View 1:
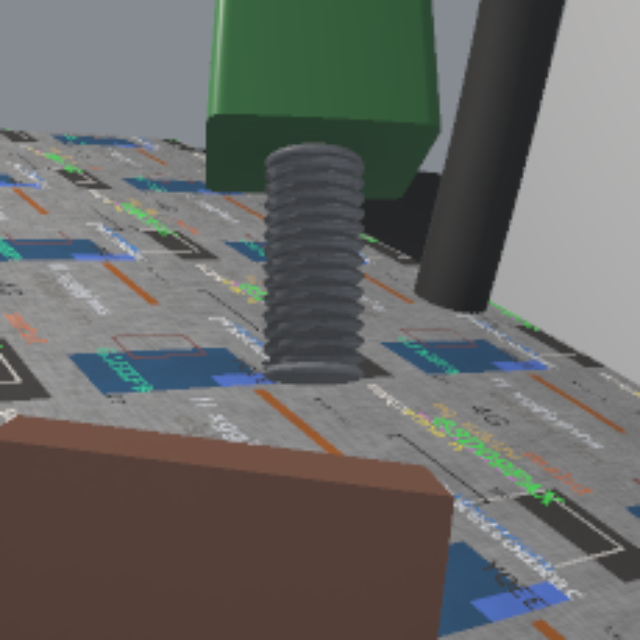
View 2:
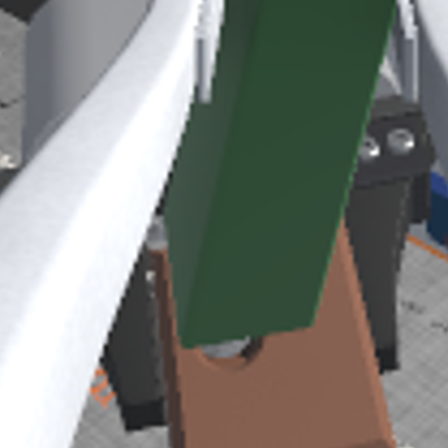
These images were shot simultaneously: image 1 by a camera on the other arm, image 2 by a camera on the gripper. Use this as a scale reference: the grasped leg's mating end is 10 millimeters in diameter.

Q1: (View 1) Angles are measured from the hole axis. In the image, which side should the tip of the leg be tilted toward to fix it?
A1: Left
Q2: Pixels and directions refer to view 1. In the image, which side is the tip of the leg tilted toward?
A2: Right
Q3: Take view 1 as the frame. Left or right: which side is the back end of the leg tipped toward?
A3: Left
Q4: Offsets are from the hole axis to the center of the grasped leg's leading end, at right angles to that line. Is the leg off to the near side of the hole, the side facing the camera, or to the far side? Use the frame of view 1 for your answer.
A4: far
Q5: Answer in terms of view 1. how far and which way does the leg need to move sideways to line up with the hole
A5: 1.3 mm left
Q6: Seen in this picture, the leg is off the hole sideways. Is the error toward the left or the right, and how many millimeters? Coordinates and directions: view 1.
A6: Toward the right, 1.3 mm
